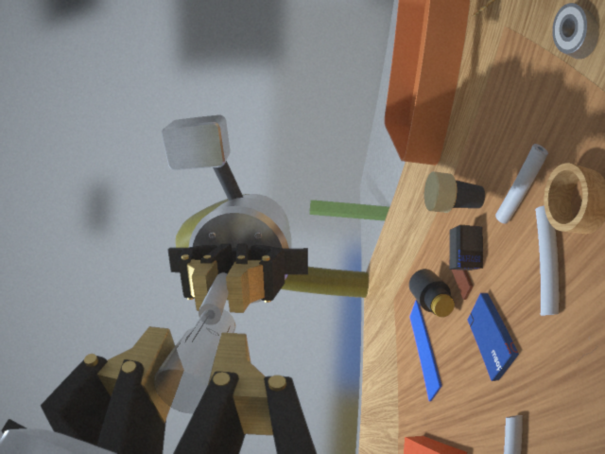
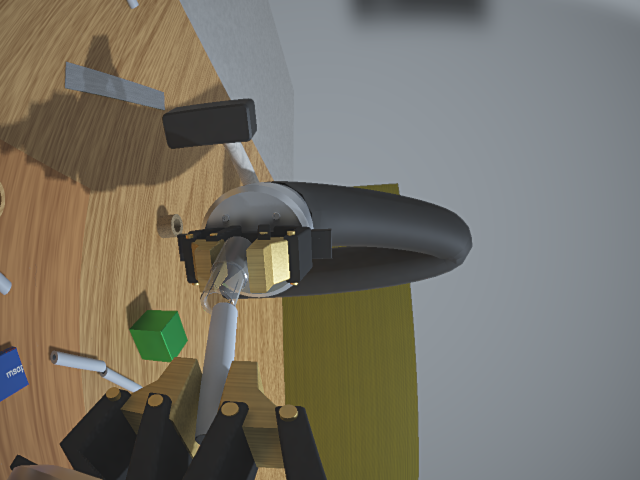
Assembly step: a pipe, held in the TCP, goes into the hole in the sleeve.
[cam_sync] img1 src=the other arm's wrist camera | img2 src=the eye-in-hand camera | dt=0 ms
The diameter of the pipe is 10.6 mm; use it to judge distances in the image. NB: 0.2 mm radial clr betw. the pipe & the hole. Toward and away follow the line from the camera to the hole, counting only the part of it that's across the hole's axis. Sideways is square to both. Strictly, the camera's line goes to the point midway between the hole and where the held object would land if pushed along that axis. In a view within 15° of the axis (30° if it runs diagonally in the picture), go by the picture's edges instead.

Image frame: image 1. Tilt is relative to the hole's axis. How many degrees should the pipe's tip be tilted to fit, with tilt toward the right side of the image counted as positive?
-4°
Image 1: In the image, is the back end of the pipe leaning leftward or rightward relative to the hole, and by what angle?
Leftward, 4°
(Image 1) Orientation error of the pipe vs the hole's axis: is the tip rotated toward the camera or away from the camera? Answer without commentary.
toward
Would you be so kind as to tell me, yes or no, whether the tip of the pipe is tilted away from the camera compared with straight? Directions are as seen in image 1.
No
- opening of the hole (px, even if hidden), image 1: (218, 323)
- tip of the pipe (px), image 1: (209, 314)
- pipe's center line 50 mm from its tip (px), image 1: (222, 284)
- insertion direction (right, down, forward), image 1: [0.02, 0.15, -0.99]
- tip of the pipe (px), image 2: (224, 311)
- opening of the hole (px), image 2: (217, 304)
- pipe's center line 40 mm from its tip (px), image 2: (216, 393)
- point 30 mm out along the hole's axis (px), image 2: (197, 353)
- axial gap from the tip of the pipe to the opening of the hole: 7 mm
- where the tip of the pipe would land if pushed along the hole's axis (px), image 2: (228, 302)
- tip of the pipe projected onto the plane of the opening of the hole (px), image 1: (205, 320)
